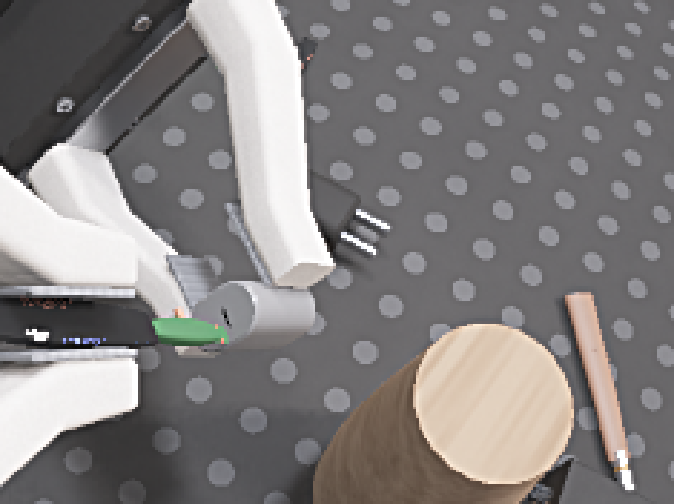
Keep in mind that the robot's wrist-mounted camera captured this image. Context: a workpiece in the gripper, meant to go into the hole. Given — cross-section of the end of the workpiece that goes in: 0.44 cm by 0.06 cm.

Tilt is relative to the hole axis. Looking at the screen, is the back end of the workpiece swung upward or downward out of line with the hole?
upward
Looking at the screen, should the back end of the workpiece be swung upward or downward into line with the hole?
downward
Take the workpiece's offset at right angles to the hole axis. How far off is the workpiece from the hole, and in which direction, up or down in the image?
4 mm down
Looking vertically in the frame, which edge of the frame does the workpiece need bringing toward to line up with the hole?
The top edge
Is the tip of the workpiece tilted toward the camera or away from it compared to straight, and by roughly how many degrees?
Away from the camera, 5°
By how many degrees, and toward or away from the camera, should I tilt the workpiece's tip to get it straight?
5 degrees, toward the camera.
